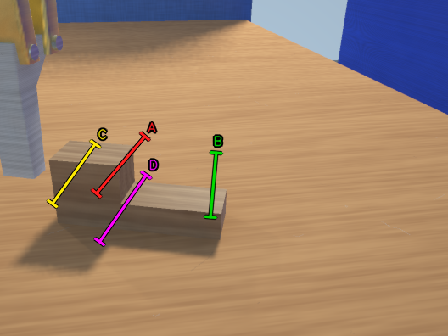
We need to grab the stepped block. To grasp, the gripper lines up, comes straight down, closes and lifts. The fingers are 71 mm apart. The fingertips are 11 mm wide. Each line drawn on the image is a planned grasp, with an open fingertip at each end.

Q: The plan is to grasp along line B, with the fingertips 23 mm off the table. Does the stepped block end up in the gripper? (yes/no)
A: no
